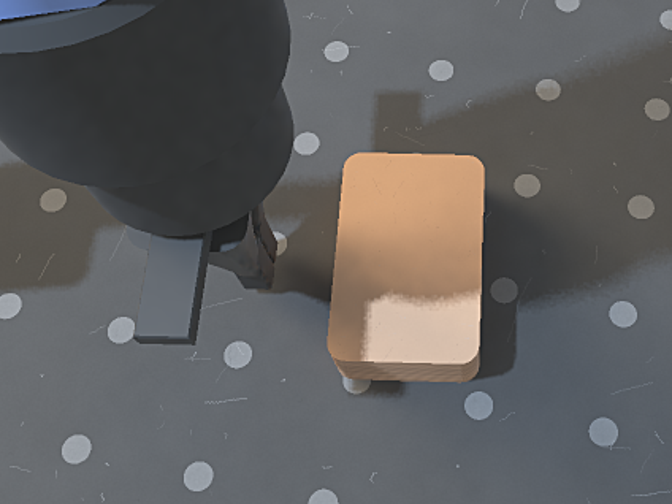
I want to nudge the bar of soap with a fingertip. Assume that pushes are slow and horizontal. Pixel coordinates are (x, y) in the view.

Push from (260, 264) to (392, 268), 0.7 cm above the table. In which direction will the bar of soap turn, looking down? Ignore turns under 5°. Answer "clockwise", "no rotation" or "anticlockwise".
no rotation

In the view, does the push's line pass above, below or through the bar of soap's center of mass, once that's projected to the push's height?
Through it

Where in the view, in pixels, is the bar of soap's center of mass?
(410, 266)

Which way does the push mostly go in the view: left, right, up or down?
right
